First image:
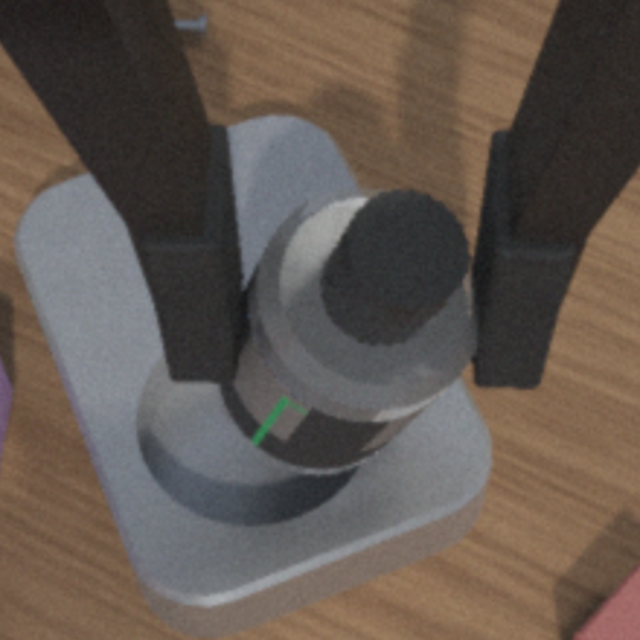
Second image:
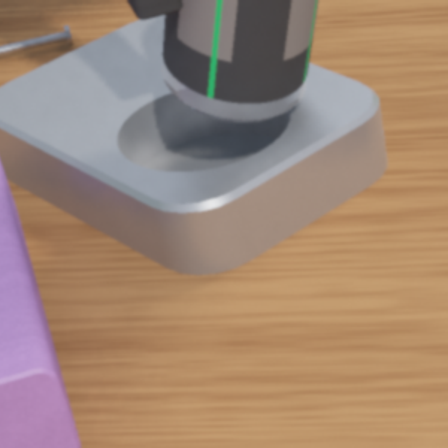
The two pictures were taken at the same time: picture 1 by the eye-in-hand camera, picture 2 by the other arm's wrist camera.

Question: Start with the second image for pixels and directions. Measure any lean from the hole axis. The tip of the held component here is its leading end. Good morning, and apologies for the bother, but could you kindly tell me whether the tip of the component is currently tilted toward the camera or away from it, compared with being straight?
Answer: Away
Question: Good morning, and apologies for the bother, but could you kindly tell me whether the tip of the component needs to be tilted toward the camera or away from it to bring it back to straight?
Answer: Toward
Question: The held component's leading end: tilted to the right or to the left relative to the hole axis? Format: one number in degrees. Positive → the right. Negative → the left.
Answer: -15
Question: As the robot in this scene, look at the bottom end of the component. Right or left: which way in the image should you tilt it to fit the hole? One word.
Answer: right
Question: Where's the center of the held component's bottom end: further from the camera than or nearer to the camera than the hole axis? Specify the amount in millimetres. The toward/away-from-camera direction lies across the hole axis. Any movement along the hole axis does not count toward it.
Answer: 4 mm further
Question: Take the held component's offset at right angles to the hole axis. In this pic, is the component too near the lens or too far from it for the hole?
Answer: Too far
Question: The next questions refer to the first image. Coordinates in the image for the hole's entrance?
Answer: [254, 416]
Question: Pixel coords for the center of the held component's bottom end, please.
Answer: [308, 382]
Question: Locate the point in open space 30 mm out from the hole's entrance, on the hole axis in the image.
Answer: [240, 292]
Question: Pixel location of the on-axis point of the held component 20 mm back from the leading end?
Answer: [344, 334]
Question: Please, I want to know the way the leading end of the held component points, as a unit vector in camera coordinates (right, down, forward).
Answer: [-0.23, 0.28, 0.93]
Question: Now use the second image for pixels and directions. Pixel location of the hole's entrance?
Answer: [204, 125]
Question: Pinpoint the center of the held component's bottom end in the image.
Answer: [233, 86]
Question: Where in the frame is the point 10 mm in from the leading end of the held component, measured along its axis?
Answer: [238, 36]
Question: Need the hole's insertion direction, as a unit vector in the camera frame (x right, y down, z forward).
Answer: [0.09, 0.76, 0.65]
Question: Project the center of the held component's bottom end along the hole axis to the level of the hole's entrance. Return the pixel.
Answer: [237, 108]
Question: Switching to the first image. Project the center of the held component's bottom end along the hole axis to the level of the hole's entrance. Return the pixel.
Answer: [309, 398]
